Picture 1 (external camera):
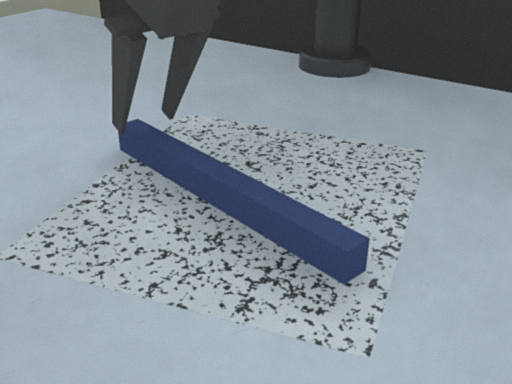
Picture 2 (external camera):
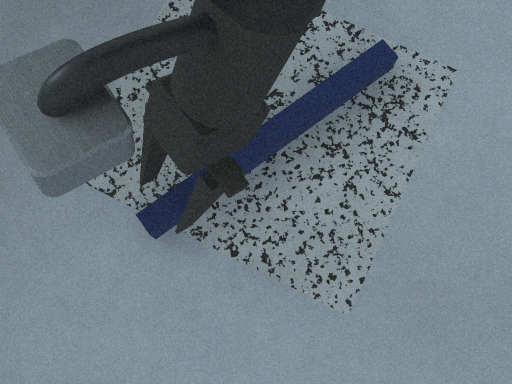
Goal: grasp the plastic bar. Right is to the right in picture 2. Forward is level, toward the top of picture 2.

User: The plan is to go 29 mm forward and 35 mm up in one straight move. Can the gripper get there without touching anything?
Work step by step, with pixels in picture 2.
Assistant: Path of the gripper's tip: [165, 204] to [157, 156]
Height above the table: 30 mm to 65 mm
Nothing is in the way.
Answer: Yes
